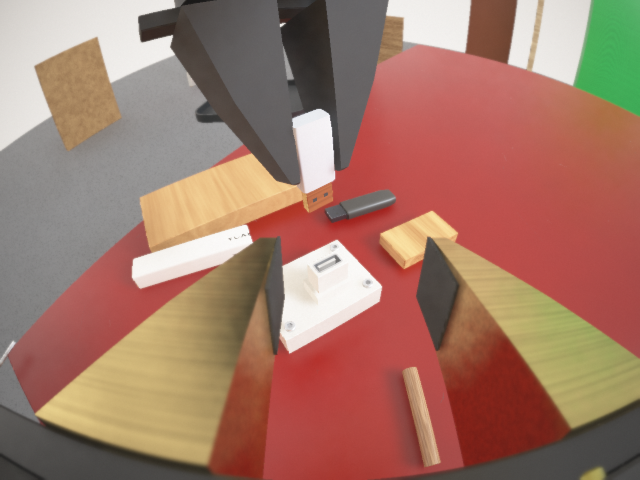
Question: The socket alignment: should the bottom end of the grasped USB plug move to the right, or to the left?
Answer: Right

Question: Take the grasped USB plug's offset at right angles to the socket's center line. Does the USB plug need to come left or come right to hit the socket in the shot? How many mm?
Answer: Right, 2.8 mm

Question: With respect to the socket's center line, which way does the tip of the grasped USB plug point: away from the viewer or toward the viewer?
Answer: Away

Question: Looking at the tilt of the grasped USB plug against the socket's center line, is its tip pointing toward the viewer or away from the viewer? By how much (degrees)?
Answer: 5 deg away

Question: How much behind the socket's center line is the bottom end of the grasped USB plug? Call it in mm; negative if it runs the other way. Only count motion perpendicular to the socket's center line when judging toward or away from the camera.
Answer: +4.8

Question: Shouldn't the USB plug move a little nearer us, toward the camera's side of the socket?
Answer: Yes

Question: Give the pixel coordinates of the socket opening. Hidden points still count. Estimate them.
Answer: [327, 263]

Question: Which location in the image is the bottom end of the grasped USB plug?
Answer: [318, 204]

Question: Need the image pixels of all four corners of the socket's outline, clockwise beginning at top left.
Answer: [313, 265], [335, 254], [341, 260], [319, 272]

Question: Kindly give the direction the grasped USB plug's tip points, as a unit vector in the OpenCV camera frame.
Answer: [0.09, 0.64, 0.77]

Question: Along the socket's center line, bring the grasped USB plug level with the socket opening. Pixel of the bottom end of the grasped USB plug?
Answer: [321, 255]

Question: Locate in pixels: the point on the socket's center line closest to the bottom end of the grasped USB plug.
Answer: [325, 211]

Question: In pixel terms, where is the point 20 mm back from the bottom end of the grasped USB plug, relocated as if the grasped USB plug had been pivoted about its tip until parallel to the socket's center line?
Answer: [316, 163]

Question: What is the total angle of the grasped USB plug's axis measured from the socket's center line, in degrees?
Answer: 6

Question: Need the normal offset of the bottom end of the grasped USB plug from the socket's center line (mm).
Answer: 5.6
